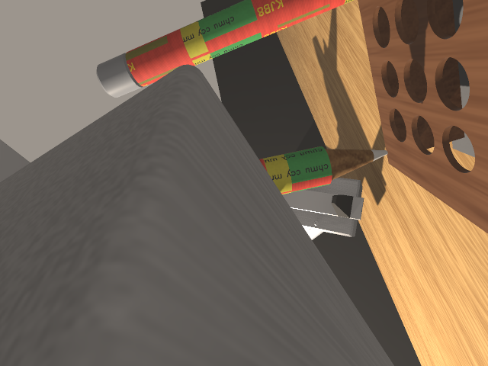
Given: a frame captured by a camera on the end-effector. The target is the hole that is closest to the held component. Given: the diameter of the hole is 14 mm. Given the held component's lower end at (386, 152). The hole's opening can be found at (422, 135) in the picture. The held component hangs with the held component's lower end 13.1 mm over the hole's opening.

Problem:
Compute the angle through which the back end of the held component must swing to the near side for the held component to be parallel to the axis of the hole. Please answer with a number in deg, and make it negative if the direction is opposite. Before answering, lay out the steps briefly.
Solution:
If it were straight, the held component would be seen about 72° from end-on
It's seen about 62° from end-on
Its back end leans 72 - 62 = 10° to the near side, so its leading end points to the far side
So: -10

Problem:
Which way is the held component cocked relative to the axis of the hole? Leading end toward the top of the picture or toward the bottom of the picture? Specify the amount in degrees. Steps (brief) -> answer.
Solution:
Leading end at (386, 152)
30 mm back along its center line: (299, 170)
If it were straight, that would be at (300, 179)
The difference has a component of 8.4 px toward the top of the picture
At about 2.87 px/mm, that's 8.4 / 2.87 = 2.9 mm
Its back end leans asin(2.9 / 30) = 6° that way, so its leading end points toward the bottom of the picture
So: 6° down

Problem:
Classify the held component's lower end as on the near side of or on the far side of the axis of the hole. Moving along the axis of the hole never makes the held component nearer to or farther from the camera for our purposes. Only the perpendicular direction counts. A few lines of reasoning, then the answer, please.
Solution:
Leading end at (386, 152), hole at (422, 135)
Gap along the axis ≈ 13.1 mm
Pushed straight in, it lands at (427, 139)
Its miss has a component of 3.3 px to the near side
Scale that way ≈ 1.43 px/mm
Offset = 3.3 / 1.43 = 2.3 mm
So: near side

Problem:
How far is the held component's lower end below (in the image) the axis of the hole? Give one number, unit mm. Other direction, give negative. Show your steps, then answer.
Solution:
Leading end at (386, 152), hole at (422, 135)
Gap along the axis ≈ 13.1 mm
Pushed straight in, it lands at (427, 139)
Its miss has a component of 5.6 px toward the bottom of the picture
Scale that way ≈ 2.99 px/mm
Offset = 5.6 / 2.99 = 1.9 mm
So: 1.9

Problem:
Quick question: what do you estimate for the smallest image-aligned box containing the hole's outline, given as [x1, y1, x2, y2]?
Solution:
[411, 115, 434, 154]

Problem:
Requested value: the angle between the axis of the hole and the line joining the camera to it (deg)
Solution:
67

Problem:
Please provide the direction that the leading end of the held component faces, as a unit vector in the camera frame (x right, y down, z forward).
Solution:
[0.98, -0.21, -0.01]

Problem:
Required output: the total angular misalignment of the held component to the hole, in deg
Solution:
11
